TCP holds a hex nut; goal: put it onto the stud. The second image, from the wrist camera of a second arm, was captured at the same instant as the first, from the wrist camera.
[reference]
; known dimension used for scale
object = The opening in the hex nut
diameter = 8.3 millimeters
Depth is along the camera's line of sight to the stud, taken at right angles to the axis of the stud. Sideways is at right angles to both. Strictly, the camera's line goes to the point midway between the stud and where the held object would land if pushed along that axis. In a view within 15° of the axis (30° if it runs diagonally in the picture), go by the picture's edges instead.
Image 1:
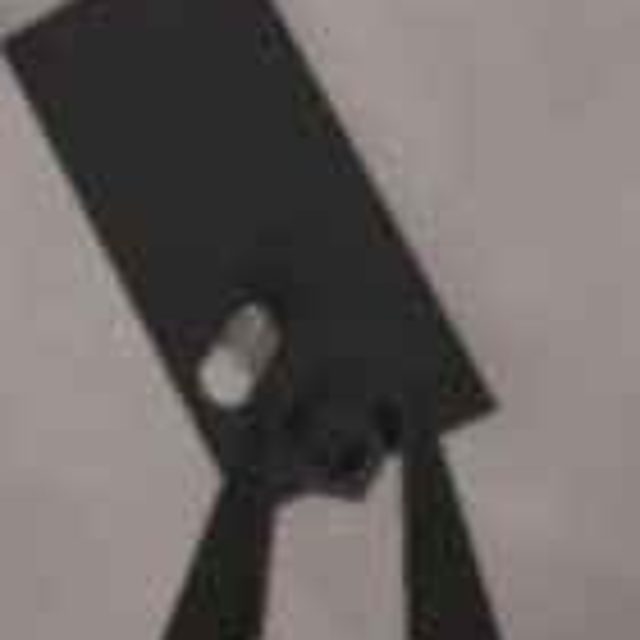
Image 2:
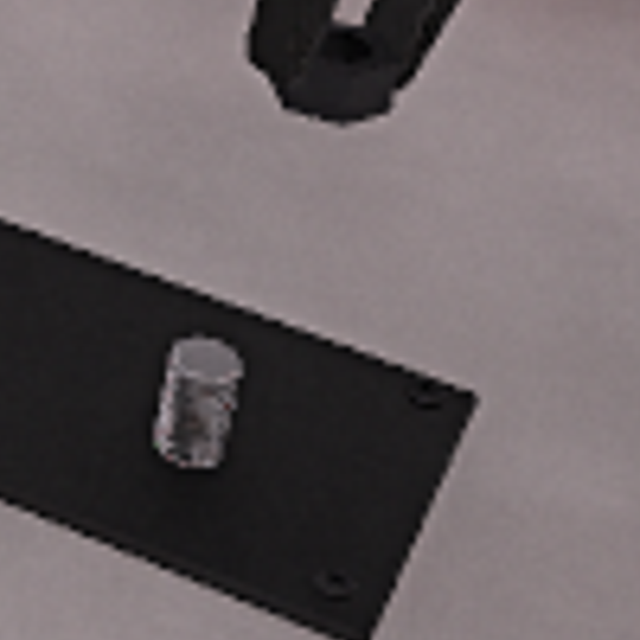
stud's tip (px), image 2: (206, 357)
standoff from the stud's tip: 20.1 mm
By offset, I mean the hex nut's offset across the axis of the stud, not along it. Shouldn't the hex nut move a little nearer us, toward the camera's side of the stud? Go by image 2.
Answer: Yes
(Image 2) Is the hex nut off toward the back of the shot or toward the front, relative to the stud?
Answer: Toward the back
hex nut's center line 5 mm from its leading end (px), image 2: (335, 59)
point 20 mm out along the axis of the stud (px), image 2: (236, 208)
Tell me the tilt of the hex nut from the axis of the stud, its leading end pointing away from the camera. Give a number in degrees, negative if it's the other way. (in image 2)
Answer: -2
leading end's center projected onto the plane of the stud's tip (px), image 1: (388, 316)
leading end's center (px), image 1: (349, 409)
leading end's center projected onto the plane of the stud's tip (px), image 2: (298, 238)
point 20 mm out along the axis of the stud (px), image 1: (166, 477)
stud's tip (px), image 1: (224, 380)
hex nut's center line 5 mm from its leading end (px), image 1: (337, 434)
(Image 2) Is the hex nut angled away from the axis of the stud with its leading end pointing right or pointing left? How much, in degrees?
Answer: 3° right
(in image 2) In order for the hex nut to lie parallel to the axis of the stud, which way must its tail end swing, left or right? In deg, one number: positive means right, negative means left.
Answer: 3
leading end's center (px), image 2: (329, 97)
